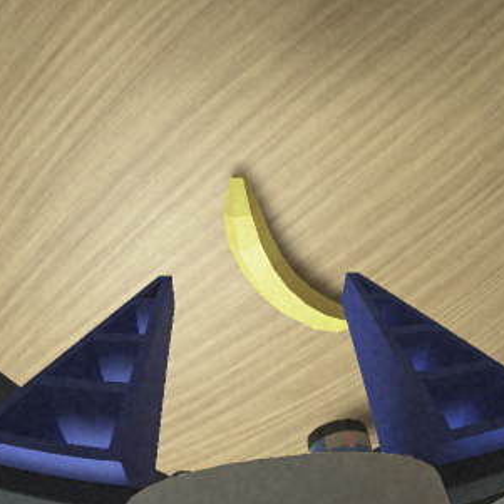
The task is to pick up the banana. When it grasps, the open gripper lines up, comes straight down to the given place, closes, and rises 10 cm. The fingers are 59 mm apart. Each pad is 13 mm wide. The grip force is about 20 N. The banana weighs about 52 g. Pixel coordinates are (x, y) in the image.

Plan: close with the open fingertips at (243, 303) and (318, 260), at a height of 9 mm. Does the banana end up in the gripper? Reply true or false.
true
